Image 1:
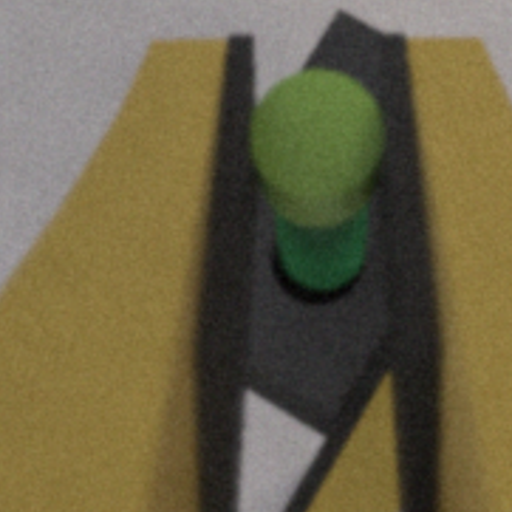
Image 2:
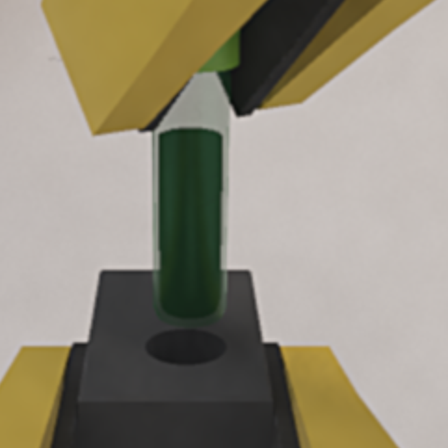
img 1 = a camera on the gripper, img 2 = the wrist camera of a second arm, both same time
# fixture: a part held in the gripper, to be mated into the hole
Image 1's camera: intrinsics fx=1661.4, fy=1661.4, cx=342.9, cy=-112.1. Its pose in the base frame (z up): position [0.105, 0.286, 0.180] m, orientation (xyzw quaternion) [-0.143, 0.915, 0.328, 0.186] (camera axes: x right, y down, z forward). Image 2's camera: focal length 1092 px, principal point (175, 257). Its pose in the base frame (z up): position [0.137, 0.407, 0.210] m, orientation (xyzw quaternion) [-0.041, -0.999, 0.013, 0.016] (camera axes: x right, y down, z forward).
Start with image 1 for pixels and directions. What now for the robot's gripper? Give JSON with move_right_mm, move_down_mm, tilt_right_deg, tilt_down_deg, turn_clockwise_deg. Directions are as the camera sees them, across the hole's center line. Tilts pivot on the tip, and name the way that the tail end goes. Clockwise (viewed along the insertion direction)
{"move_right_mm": -0.5, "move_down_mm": 0.0, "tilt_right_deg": 1, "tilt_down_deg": -1, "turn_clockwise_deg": 0}
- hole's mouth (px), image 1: (317, 256)
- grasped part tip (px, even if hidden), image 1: (322, 246)
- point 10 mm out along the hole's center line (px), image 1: (317, 229)
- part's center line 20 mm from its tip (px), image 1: (319, 191)
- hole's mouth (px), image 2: (185, 346)
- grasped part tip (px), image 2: (189, 313)
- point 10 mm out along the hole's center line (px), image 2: (186, 263)
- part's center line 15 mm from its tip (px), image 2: (190, 184)
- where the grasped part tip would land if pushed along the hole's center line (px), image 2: (189, 345)
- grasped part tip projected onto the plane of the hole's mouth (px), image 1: (322, 257)
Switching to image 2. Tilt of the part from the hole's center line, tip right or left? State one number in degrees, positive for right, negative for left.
0.0
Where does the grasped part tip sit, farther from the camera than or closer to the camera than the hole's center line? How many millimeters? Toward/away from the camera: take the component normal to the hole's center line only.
0.2 mm farther
